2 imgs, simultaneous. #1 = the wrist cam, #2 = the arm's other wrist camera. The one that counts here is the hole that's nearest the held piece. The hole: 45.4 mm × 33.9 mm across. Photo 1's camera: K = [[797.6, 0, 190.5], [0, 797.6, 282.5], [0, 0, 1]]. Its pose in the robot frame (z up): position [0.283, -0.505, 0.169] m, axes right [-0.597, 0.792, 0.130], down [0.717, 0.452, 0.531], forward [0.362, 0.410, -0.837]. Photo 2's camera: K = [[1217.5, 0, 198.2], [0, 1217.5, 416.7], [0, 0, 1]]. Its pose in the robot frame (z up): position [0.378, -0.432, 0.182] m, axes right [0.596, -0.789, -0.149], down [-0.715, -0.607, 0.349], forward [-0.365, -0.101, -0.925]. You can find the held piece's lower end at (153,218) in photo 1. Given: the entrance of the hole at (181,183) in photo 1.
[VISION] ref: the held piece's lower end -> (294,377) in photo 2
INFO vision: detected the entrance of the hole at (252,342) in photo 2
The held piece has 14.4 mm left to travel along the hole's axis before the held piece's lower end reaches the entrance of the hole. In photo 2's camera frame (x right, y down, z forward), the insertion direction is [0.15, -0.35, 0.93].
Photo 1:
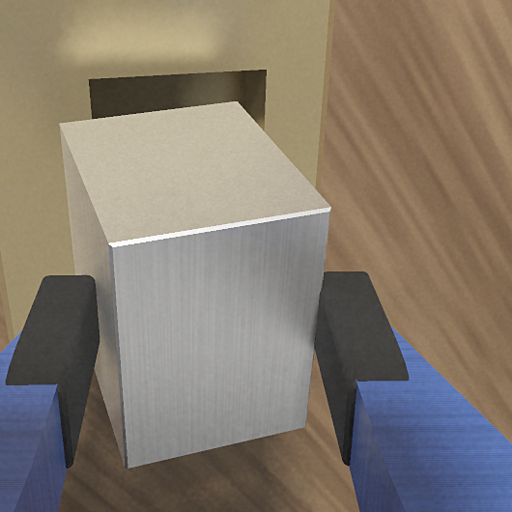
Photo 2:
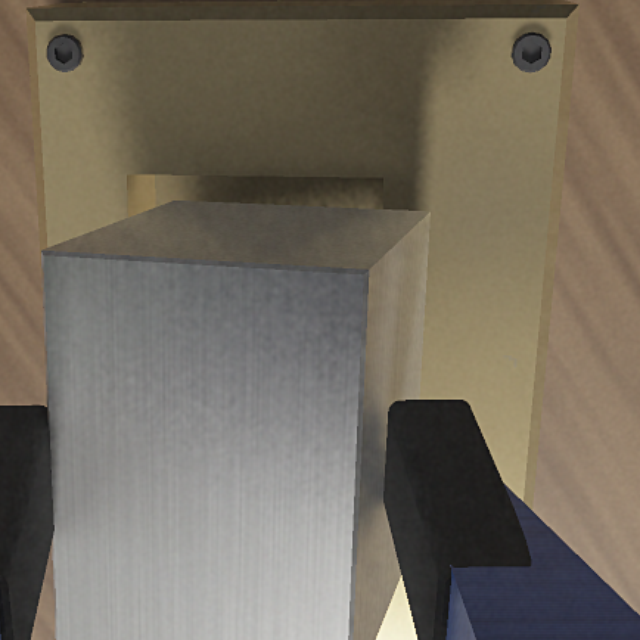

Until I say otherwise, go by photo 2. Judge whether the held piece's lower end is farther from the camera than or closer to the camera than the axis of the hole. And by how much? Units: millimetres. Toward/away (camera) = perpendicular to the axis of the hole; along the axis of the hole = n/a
1.8 mm closer

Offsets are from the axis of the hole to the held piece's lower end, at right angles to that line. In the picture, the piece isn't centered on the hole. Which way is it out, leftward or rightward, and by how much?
Rightward, 6.7 mm

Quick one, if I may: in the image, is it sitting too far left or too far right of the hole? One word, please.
right
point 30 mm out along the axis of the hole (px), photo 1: (201,257)
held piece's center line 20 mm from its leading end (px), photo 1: (184,277)
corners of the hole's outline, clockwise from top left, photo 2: (126,174), (383,177), (370,498), (136,486)
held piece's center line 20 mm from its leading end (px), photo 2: (251,423)
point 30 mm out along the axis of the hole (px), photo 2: (224,418)
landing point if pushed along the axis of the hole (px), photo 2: (302,343)
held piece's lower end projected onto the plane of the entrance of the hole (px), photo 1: (147,185)

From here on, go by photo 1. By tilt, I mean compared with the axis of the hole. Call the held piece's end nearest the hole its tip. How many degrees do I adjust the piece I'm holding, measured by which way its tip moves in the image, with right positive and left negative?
9°

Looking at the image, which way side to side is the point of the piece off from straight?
Left
